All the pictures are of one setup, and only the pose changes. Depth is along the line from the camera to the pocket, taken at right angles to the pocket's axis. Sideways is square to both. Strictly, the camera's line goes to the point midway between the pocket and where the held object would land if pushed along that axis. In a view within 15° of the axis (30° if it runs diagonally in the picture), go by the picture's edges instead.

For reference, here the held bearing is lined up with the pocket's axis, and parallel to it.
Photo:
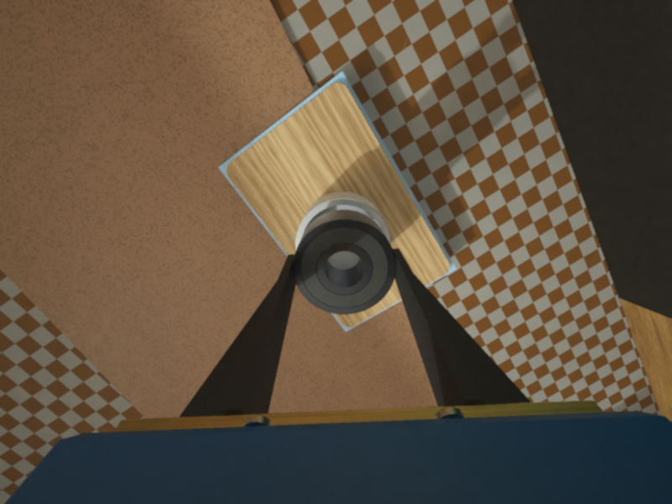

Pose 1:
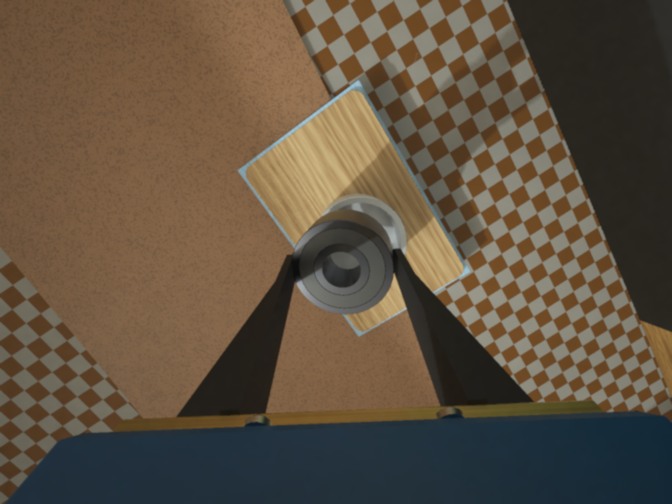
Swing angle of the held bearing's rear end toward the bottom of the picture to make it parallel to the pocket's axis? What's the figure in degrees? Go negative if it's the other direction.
-6
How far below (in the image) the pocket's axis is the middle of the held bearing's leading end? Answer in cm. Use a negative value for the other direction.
0.13
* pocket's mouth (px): (360, 244)
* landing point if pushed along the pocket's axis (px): (346, 246)
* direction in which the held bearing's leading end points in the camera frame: [0.16, -0.35, 0.92]
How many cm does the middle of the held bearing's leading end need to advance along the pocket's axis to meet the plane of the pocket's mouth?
Hard to tell from nearly end-on: probably 0.10 to 1.80 cm. A look from the side would help.

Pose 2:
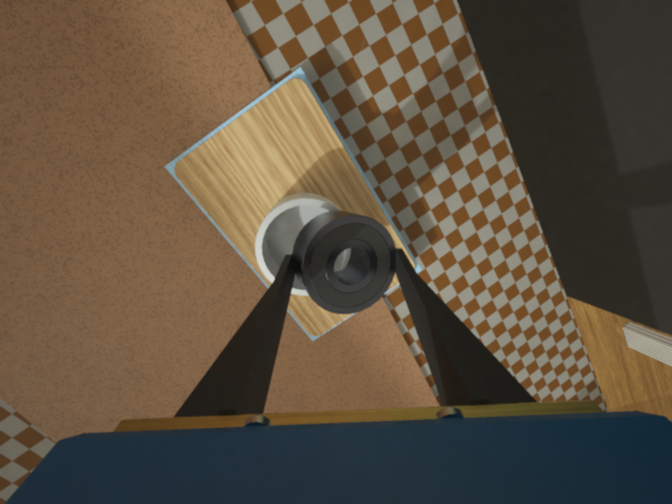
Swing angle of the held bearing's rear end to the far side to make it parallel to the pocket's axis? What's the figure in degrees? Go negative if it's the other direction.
0
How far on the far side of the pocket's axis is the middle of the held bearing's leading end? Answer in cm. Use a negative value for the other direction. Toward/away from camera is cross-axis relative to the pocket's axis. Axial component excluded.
0.53
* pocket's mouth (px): (307, 249)
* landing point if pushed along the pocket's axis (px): (335, 252)
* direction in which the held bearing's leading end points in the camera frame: [-0.34, -0.23, 0.91]
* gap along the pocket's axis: 0.50 cm

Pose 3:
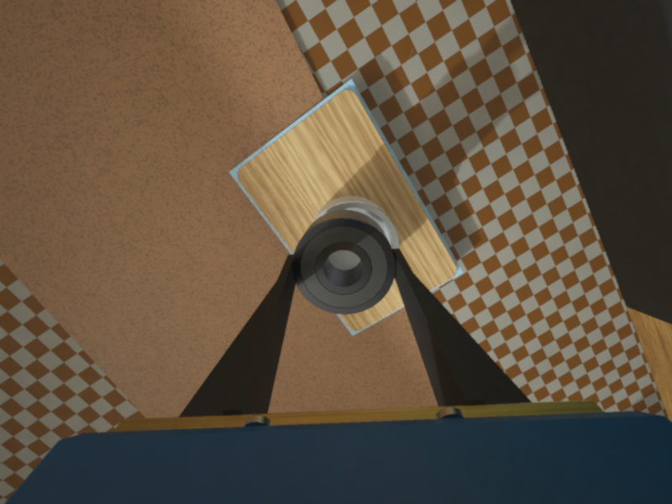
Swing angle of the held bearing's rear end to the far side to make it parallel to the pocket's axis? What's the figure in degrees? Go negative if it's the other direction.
0
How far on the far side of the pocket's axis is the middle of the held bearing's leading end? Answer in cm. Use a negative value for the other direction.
-0.19
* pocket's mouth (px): (352, 249)
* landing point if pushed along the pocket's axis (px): (344, 246)
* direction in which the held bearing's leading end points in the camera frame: [0.05, -0.30, 0.95]
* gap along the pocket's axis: 1.32 cm

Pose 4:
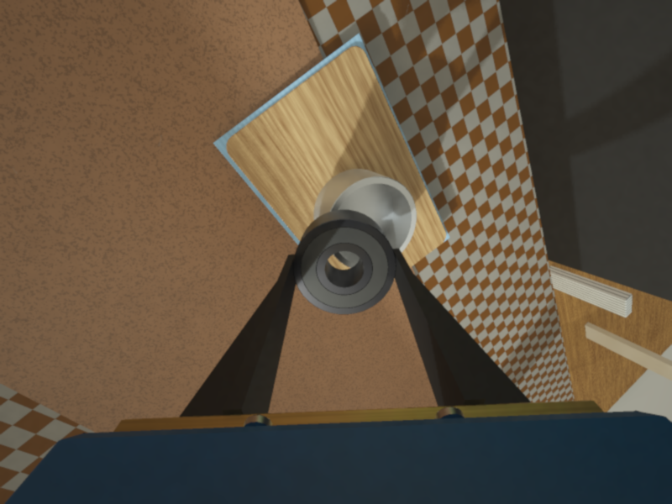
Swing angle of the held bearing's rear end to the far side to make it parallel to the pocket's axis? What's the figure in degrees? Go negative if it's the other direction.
16
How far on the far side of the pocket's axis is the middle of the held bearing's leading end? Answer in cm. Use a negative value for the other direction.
-0.59
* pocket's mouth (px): (373, 226)
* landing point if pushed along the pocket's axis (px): (339, 248)
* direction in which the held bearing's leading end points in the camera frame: [0.01, -0.33, 0.95]
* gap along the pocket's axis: 0.72 cm

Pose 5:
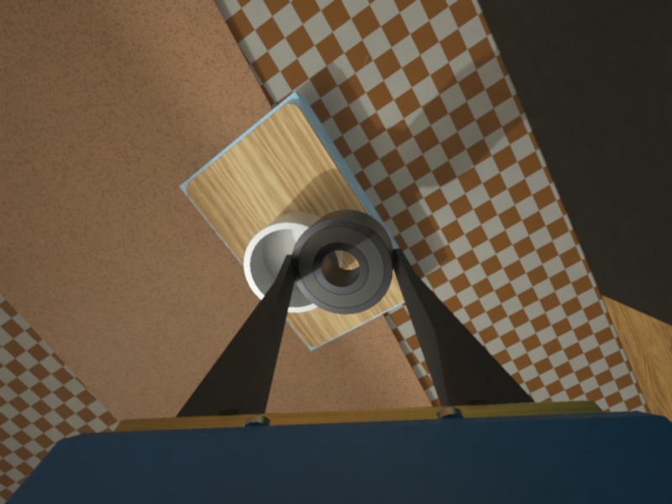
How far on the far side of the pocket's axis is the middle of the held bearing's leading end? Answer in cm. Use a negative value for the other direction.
-2.12
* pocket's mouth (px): (290, 270)
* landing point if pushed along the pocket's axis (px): (348, 252)
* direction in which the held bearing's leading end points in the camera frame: [0.20, -0.32, 0.93]
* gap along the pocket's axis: 0.26 cm

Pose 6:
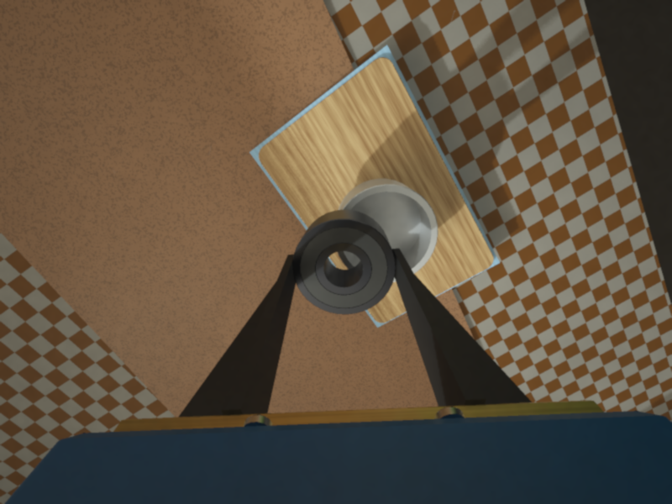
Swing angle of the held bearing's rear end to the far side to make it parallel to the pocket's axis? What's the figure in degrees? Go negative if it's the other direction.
2
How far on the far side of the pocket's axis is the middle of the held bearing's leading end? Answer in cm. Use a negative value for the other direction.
0.29
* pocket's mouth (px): (385, 237)
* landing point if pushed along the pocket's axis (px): (344, 251)
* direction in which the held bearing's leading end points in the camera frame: [0.06, -0.33, 0.94]
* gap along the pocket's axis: 0.40 cm

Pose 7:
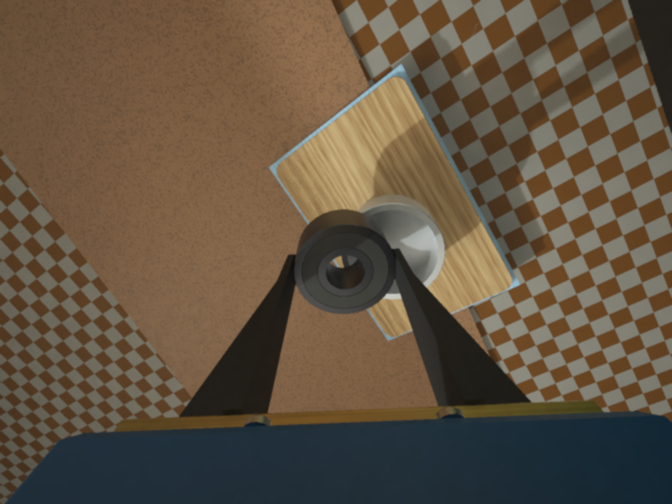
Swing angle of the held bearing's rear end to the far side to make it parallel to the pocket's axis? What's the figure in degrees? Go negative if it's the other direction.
-3
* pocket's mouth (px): (391, 254)
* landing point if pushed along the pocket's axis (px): (343, 248)
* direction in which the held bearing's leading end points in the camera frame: [-0.04, -0.43, 0.90]
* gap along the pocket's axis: 0.53 cm
